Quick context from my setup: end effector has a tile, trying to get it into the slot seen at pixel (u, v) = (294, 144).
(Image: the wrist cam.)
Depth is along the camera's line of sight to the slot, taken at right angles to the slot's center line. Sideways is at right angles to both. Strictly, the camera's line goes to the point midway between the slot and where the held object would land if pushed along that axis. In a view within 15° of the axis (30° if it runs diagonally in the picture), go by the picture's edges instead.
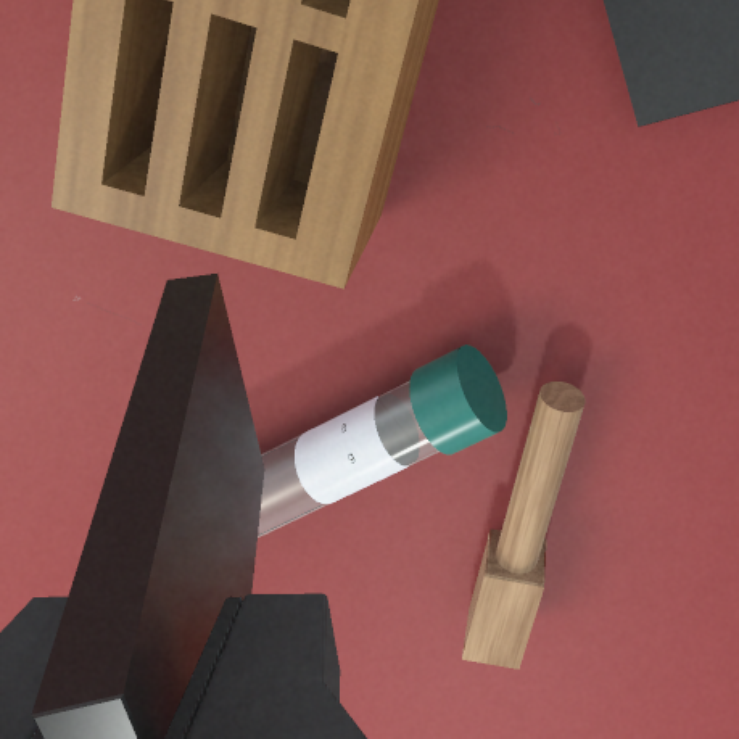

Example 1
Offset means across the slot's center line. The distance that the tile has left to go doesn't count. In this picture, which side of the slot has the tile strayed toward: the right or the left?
It has strayed toward the right.
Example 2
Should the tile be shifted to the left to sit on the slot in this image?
Yes
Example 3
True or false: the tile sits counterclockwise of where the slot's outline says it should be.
True.
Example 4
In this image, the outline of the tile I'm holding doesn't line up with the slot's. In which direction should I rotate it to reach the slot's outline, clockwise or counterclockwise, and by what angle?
Clockwise, 19°.
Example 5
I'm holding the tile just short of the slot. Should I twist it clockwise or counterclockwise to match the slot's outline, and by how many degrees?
Clockwise, 19 degrees.
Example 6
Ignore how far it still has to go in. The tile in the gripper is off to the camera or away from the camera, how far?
Away from the camera, 15.4 mm.
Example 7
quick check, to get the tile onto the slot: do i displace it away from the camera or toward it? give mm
toward the camera, 15.4 mm
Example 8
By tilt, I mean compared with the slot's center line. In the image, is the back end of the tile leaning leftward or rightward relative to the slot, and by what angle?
Rightward, 14°
